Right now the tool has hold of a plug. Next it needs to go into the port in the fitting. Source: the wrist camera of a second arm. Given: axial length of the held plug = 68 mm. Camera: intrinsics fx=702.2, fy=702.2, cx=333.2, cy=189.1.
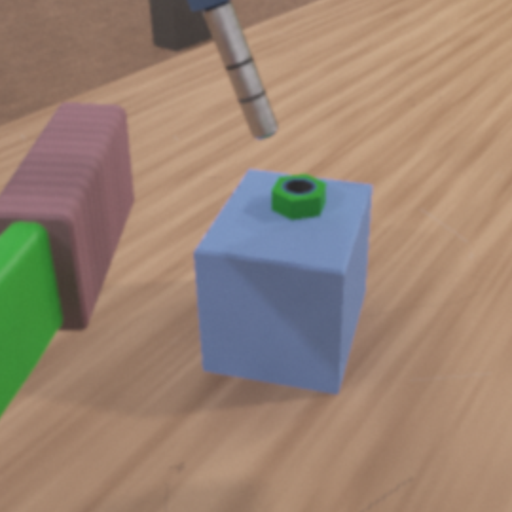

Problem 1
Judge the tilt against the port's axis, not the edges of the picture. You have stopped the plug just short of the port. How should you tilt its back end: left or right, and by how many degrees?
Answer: Right, 20°
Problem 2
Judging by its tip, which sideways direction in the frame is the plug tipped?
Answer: Right
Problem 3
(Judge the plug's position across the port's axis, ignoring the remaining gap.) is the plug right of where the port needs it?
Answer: no
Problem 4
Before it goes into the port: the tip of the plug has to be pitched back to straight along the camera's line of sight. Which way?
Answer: Away from the lens
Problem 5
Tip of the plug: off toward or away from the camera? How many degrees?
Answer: Toward, 8°
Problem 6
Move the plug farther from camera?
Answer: Yes
